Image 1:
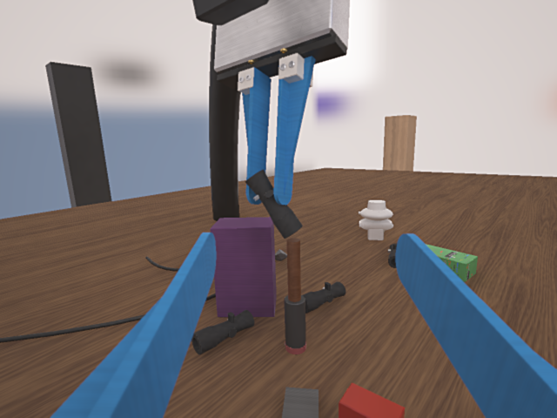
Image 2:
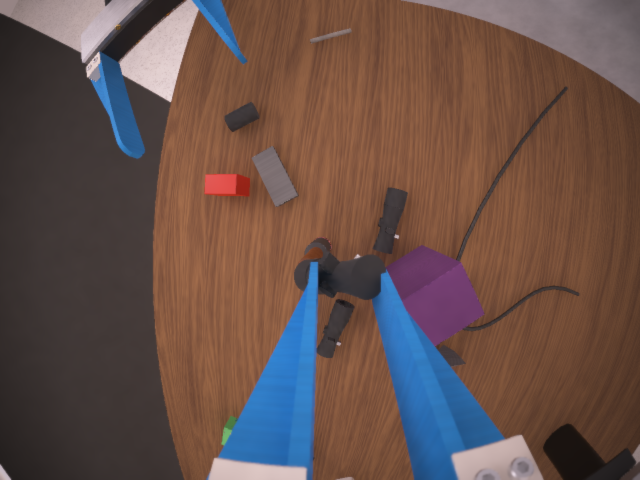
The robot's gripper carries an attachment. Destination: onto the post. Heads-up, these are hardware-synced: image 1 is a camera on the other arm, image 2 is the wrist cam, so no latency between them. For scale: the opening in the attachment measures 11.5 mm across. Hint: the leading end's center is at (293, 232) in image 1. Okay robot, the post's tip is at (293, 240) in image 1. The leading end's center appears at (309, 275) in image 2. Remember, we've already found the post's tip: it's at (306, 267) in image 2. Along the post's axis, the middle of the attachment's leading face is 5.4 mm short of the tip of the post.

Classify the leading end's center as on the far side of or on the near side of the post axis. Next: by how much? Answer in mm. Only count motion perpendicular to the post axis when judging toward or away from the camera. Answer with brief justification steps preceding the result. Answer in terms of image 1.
Image 1: leading end at (293, 232), post at (293, 240)
Image 2: leading end at (309, 275), post at (306, 267)
Let g be the gap along the axis, d the offset away from image 1's camera, and s the offset to the right in image 1
s ≈ 0.2 mm
In image 1 it looks 6.6 mm out along the axis: 0.95 g + 0.32 d = 6.6
In image 2 it looks 4.3 mm across the axis (right is positive): 0.93 d - 0.37 s = 4.3
Solving: g = 5.4 mm, d = 4.7 mm
So: 4.7 mm to the far side

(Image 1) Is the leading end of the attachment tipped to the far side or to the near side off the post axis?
near side

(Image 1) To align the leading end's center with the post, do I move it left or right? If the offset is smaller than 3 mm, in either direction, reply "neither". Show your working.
Leading end at (293, 232), post at (293, 240)
Gap along the axis ≈ 5.4 mm
Pushed straight on, it lands at (293, 238)
Its miss has a component of 0.2 px right
Scale that way ≈ 1.2 px/mm
Offset = 0.2 / 1.2 = 0.2 mm
So: neither

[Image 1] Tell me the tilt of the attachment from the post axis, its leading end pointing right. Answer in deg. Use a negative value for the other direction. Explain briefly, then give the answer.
Leading end at (293, 232)
50 mm back along its center line: (259, 183)
If it were straight, that would be at (292, 172)
The difference has a component of 33.5 px left
At about 1.22 px/mm, that's 33.5 / 1.22 = 27.5 mm
Its back end leans asin(27.5 / 50) = 33° that way, so its leading end points right
So: 33
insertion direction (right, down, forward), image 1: [0.03, 0.98, 0.22]
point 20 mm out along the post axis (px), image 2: (300, 274)
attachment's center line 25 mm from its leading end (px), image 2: (329, 276)
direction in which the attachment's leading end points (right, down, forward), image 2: [-0.45, 0.10, 0.89]
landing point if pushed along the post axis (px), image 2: (310, 273)
